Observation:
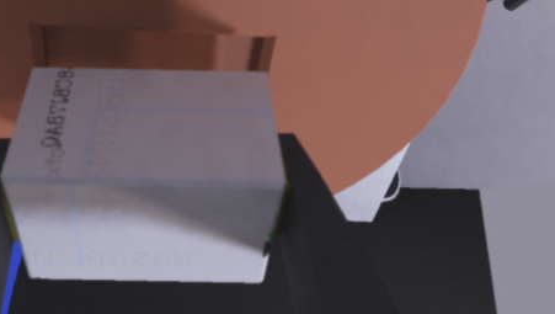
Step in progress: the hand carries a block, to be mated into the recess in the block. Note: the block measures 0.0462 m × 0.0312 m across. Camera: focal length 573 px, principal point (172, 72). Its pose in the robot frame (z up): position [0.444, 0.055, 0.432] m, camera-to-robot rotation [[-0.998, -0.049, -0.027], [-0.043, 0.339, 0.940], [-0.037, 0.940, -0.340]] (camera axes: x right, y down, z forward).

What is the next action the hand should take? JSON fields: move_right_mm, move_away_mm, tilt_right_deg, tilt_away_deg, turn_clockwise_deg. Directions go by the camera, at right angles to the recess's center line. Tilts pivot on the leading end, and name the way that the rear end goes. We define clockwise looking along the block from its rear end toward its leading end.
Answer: {"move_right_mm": -0.4, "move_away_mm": -0.1, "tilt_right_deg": 0, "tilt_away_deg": 0, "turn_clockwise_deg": 2}
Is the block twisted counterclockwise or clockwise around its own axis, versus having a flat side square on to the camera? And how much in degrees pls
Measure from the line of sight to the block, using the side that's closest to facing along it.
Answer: 2.8° counterclockwise
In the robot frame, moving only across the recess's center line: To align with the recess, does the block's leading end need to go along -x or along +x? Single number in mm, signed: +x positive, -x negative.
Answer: 0.4
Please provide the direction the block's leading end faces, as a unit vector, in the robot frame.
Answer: [0.00, 0.48, -0.87]
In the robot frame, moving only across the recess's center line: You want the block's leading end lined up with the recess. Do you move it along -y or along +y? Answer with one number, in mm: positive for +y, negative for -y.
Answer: -0.1
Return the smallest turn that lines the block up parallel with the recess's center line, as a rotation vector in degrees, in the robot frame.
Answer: [0, 0, 0]
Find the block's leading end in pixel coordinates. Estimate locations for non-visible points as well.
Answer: (150, 121)
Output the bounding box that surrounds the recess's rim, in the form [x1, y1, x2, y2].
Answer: [39, 30, 265, 145]
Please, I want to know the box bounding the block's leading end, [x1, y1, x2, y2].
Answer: [38, 67, 261, 167]
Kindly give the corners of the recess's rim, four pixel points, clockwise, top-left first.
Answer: (39, 30), (265, 42), (244, 145), (52, 136)
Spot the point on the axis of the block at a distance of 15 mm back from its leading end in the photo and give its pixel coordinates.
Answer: (147, 176)
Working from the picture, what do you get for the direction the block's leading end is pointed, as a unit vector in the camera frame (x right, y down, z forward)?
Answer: [0.01, -0.66, 0.75]
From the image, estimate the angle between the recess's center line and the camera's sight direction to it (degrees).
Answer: 43.3
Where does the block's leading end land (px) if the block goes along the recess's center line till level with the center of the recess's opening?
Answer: (152, 93)
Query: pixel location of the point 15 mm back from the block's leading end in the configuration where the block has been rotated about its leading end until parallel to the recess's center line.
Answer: (147, 176)
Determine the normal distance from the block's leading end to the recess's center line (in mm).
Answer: 0.4
